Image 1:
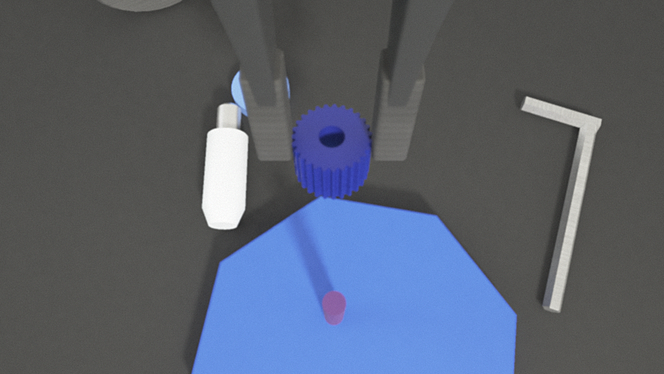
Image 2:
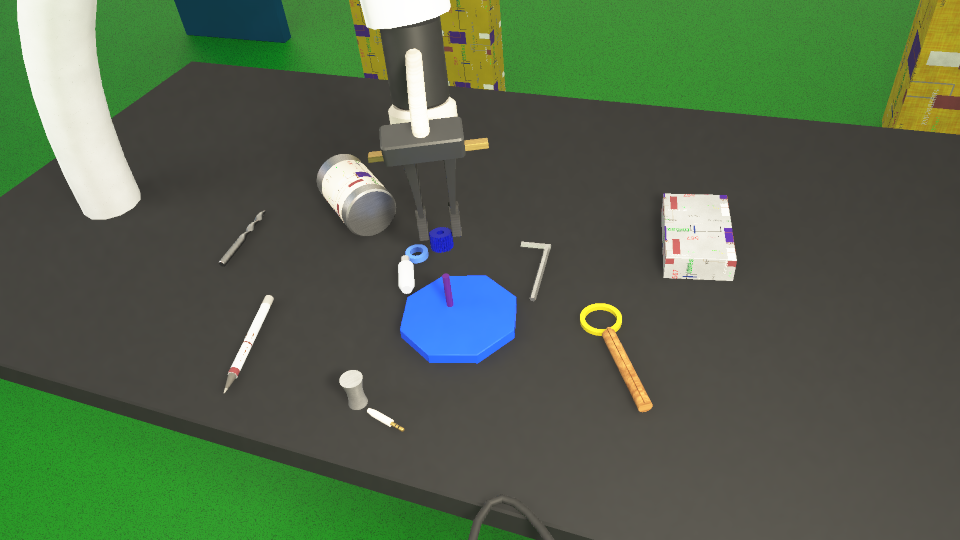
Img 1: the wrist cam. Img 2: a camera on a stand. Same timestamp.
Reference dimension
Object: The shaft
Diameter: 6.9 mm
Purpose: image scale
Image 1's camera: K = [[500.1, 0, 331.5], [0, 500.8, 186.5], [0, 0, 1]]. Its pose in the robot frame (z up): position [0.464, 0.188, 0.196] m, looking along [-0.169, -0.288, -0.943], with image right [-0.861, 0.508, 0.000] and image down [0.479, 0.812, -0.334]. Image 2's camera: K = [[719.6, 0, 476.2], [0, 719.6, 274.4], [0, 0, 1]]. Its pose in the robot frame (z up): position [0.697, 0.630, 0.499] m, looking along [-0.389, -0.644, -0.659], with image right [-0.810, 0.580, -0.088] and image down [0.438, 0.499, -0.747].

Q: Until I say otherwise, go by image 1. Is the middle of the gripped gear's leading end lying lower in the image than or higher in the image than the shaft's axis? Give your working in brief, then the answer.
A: Leading end at (331, 166), shaft at (334, 303)
Gap along the axis ≈ 2.8 mm
Pushed straight on, it lands at (331, 170)
Its miss has a component of 132.5 px up in the image
Scale that way ≈ 3.26 px/mm
Offset = 132.5 / 3.26 = 40.6 mm
Final answer: Higher

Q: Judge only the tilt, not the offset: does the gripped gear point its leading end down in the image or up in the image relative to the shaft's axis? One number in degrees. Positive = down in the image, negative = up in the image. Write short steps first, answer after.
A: Leading end at (331, 166)
10 mm back along its center line: (331, 149)
If it were straight, that would be at (331, 154)
The difference has a component of 5.0 px up in the image
At about 3.18 px/mm, that's 5.0 / 3.18 = 1.6 mm
Its tail end leans asin(1.6 / 10) = 9° that way, so its leading end points down in the image
Final answer: 9
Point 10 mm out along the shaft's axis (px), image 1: (334, 298)
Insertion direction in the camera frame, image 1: [0.00, 0.33, 0.94]
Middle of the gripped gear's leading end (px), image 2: (442, 246)
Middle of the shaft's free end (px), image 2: (445, 275)
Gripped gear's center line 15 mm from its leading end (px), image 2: (440, 233)
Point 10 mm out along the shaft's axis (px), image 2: (444, 267)
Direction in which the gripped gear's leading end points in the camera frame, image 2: [0.10, 0.84, 0.53]
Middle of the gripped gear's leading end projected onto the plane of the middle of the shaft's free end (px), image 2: (442, 249)
